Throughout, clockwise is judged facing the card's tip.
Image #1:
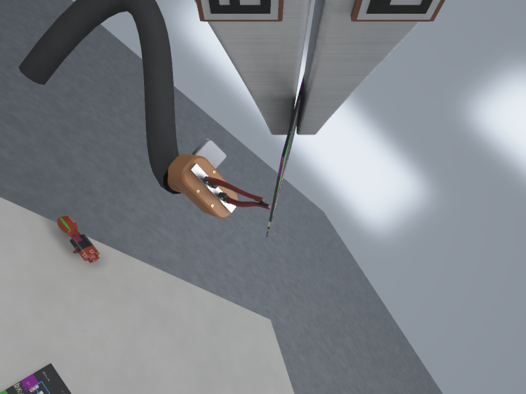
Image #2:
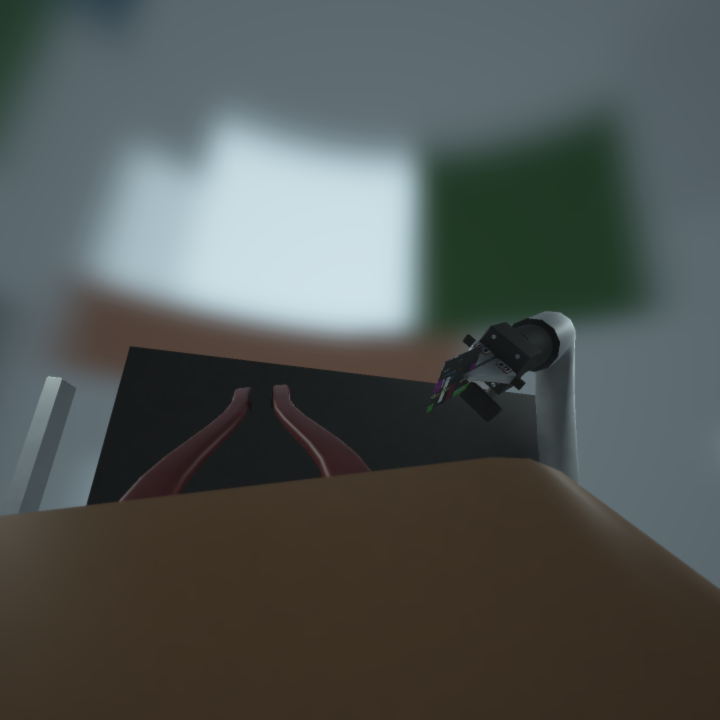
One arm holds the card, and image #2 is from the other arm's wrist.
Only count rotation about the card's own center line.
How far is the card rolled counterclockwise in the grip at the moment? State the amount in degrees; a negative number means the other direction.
15

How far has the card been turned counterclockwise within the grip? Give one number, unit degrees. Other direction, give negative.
15
